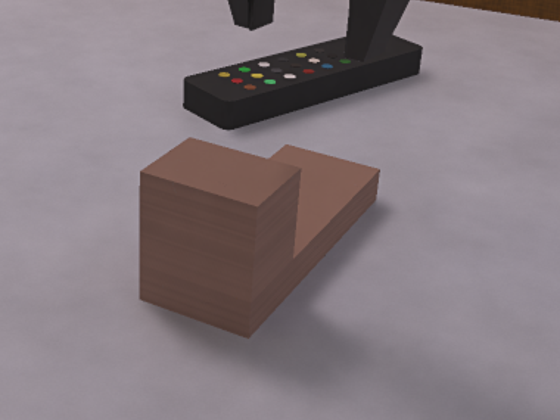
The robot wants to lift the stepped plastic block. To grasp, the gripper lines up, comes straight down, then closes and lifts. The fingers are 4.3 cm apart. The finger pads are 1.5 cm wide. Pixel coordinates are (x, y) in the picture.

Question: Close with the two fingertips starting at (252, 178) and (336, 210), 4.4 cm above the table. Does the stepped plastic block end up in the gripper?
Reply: No
